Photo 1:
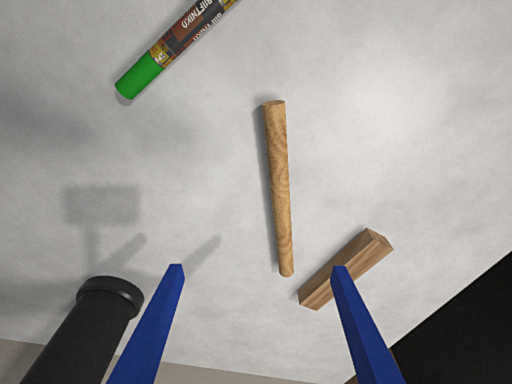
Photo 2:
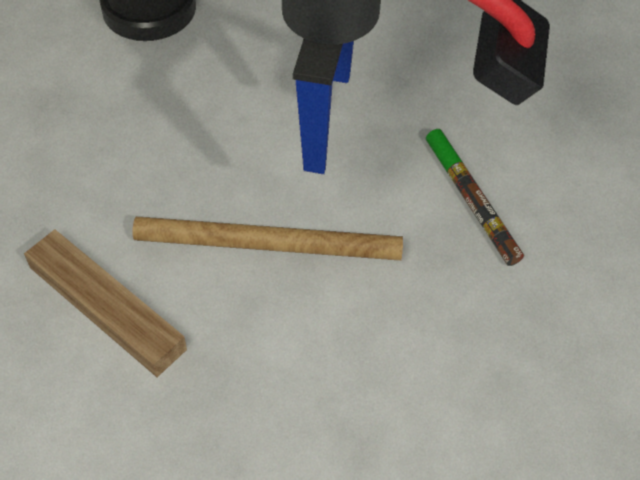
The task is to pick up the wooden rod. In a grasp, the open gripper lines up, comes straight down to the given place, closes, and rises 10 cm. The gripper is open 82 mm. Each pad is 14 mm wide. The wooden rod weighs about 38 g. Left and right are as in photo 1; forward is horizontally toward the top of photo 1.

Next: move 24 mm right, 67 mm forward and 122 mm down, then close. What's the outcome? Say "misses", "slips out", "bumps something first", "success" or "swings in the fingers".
success

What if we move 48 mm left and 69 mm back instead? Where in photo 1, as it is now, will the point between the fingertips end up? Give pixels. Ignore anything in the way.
(190, 334)

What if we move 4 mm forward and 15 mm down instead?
(257, 246)

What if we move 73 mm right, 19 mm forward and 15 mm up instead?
(418, 272)

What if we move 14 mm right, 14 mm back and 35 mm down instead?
(277, 244)
